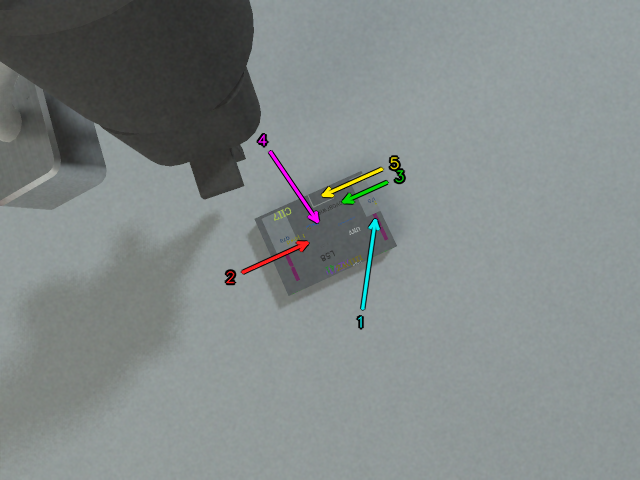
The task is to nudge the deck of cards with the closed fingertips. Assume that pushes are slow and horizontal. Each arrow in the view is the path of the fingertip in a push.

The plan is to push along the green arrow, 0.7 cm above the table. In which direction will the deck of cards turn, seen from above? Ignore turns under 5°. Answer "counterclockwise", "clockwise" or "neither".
counterclockwise
